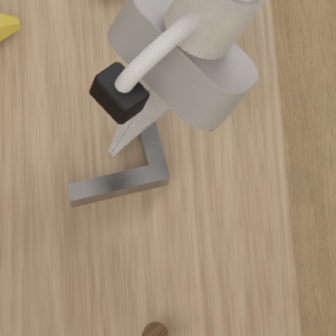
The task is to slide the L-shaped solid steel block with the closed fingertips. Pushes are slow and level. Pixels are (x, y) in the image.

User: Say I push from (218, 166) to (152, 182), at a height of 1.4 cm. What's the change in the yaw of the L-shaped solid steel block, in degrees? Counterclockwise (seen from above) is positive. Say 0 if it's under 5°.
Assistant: -13
